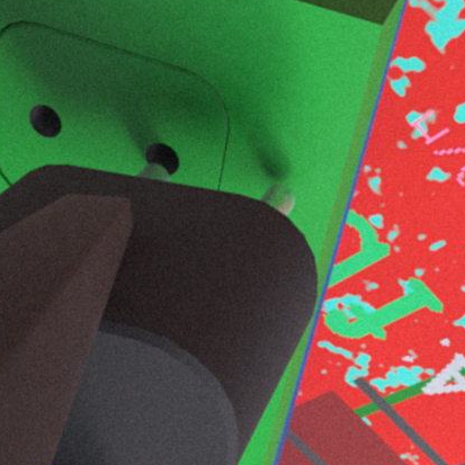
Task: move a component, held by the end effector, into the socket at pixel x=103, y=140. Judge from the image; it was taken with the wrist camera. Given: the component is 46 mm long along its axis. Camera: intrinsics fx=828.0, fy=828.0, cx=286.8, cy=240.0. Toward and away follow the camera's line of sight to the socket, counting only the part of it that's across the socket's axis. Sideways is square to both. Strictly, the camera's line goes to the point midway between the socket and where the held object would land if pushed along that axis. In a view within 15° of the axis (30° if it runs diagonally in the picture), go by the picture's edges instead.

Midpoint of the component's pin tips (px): (218, 185)
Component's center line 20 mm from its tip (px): (156, 258)
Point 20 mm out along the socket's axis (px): (32, 204)
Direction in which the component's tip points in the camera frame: [0.31, -0.50, 0.81]
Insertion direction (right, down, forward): [0.27, -0.51, 0.82]
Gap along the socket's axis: 3 mm
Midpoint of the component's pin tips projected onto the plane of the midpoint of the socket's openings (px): (224, 177)
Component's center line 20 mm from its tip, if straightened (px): (162, 260)
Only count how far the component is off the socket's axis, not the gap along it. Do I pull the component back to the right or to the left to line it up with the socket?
left
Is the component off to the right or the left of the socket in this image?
The right
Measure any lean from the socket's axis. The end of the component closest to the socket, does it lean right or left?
It leans right.
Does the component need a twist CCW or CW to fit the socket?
It needs an 11° twist CW.
